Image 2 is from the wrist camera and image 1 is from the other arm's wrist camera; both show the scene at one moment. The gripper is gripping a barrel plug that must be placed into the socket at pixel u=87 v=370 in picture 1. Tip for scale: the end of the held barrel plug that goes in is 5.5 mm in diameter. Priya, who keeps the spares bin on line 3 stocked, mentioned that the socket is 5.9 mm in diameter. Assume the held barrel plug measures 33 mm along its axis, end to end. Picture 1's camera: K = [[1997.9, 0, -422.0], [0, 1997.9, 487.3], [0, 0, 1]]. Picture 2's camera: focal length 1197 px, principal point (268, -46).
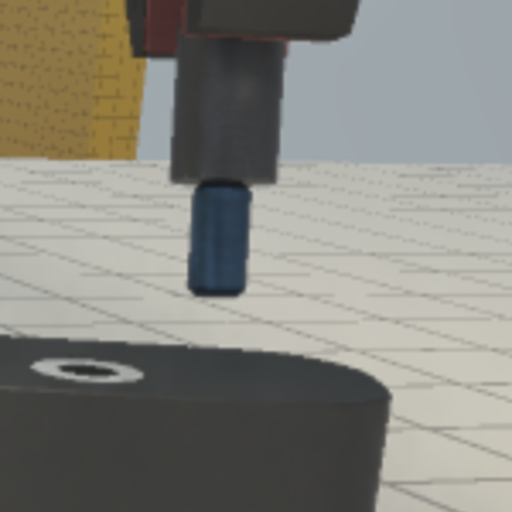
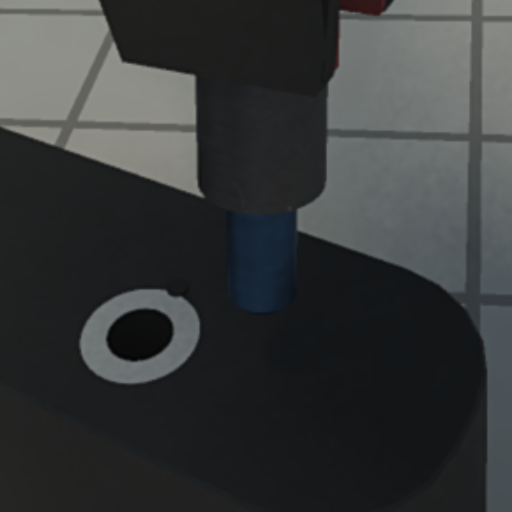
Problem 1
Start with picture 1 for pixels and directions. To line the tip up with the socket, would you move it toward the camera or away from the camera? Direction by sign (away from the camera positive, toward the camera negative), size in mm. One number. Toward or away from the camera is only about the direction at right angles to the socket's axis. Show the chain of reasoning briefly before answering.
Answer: Picture 1: tip at (215, 297), socket at (87, 370)
Picture 2: tip at (262, 300), socket at (140, 334)
Let g be the gap along the axis, d the offset away from picture 1's camera, and s the offset to the right in picture 1
s ≈ 11.0 mm
In picture 1 it looks 8.0 mm out along the axis: 0.98 g + 0.19 d - 0.01 s = 8.0
In picture 2 it looks 9.9 mm across the axis (right is positive): 0.82 d + 0.58 s = 9.9
Solving: g = 7.4 mm, d = 4.3 mm
So: -4.3
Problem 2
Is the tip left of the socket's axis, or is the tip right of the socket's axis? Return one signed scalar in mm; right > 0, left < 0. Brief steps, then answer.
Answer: Tip at (215, 297), socket at (87, 370)
Gap along the axis ≈ 7.4 mm
Pushed straight in, it lands at (206, 373)
Its miss has a component of 118.6 px right
Scale that way ≈ 10.73 px/mm
Offset = 118.6 / 10.73 = 11.1 mm
So: 11.1
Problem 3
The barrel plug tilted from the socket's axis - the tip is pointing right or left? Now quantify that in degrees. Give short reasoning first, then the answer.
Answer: Tip at (215, 297)
20 mm back along its center line: (228, 87)
If it were straight, that would be at (241, 85)
The difference has a component of 12.1 px left
At about 11.09 px/mm, that's 12.1 / 11.09 = 1.1 mm
Its top leans asin(1.1 / 20) = 3° that way, so its tip points right
So: right, 3°
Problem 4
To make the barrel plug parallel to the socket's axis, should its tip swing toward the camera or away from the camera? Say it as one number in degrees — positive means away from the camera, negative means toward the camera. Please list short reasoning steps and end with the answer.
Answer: If it were straight, the barrel plug would be seen about 81° from end-on
It's seen about 92° from end-on
Its top leans 92 - 81 = 11° away from the camera, so its tip points toward the camera
So: 11
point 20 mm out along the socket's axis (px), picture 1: (109, 161)
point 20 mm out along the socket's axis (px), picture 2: (104, 155)
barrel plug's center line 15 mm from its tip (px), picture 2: (261, 133)
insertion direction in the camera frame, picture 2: [0.09, 0.86, 0.51]
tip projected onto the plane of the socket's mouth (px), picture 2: (270, 363)
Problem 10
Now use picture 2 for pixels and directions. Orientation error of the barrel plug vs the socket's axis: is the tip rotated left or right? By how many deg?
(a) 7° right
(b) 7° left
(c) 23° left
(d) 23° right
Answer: b
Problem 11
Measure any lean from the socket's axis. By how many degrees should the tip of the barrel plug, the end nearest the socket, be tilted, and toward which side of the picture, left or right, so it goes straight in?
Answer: 7° to the right
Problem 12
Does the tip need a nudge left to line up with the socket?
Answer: yes
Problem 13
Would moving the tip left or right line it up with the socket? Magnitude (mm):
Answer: left, 10.4 mm
